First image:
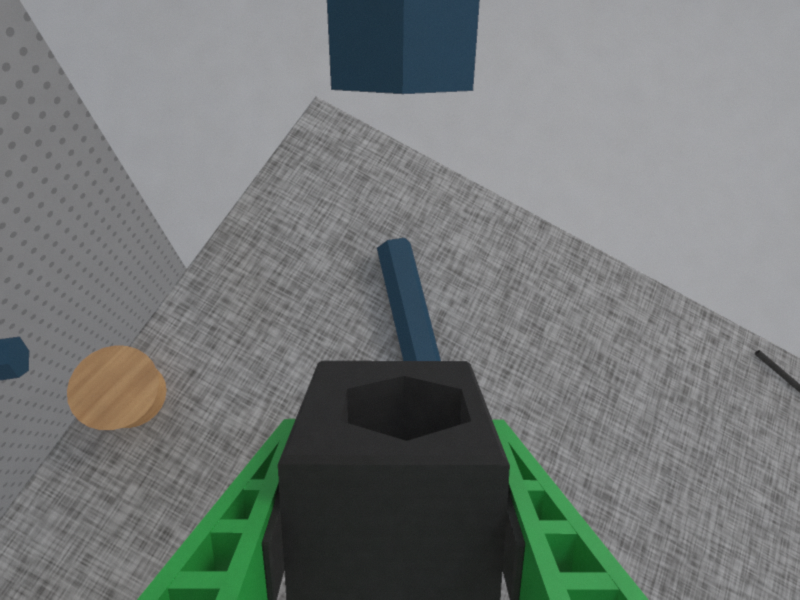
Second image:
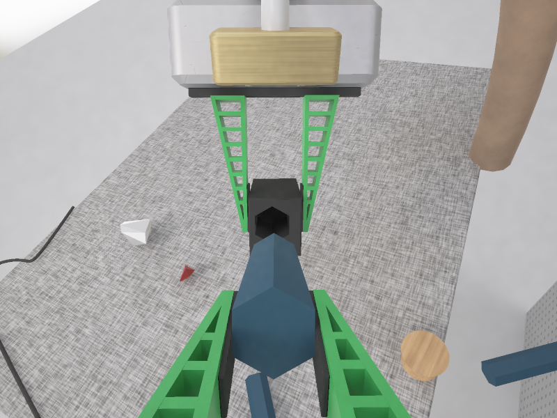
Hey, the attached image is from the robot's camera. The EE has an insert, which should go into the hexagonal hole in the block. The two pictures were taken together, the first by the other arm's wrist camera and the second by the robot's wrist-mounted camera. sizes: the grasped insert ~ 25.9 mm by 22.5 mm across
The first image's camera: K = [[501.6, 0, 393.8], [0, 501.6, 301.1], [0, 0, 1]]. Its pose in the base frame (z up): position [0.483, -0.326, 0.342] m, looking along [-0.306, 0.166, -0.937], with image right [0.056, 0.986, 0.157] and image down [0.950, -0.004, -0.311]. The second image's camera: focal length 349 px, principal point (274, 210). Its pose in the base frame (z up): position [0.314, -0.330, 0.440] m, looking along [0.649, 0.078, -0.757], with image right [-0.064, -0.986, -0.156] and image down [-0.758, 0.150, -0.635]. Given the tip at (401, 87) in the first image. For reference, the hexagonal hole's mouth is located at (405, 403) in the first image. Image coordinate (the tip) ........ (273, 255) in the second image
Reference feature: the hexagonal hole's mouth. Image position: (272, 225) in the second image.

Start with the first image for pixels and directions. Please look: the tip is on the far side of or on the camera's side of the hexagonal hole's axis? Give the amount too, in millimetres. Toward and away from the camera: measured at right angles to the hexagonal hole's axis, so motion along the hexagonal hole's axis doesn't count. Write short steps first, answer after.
The first image: tip at (401, 87), hexagonal hole at (405, 403)
The second image: tip at (273, 255), hexagonal hole at (272, 225)
Let g be the gap along the axis, d the offset away from the first image's camera, and s the offset to the right in the first image
s ≈ -1.1 mm
In the first image it looks 52.5 mm out along the axis: 0.9 g + 0.44 d = 52.5
In the second image it looks 17.2 mm out along the axis: 0.33 g + 0.94 d - 0.01 s = 17.2
Solving: g = 59.6 mm, d = -2.6 mm
Answer: camera's side, 2.6 mm
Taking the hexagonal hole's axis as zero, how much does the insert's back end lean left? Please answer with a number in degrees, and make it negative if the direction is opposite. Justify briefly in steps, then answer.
Tip at (401, 87)
10 mm back along its center line: (402, 19)
If it were straight, that would be at (402, 21)
The difference has a component of 0.4 px right
At about 6.17 px/mm, that's 0.4 / 6.17 = 0.1 mm
Its back end leans asin(0.1 / 10) = 1° that way, so its tip points left
Answer: -1
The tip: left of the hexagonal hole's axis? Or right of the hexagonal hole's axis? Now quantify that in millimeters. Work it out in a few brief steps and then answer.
Tip at (401, 87), hexagonal hole at (405, 403)
Gap along the axis ≈ 60.0 mm
Pushed straight in, it lands at (399, 410)
Its miss has a component of 5.4 px left
Scale that way ≈ 4.94 px/mm
Offset = 5.4 / 4.94 = 1.1 mm
Answer: left, 1.1 mm
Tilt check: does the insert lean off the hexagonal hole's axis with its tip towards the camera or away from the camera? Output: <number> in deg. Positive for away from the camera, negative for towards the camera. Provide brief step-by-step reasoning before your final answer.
If it were straight, the insert would be seen about 98° from end-on
It's seen about 86° from end-on
Its back end leans 98 - 86 = 12° towards the camera, so its tip points away from the camera
Answer: 12
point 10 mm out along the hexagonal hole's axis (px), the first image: (405, 358)
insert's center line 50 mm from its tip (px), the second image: (273, 280)
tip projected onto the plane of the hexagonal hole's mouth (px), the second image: (273, 221)
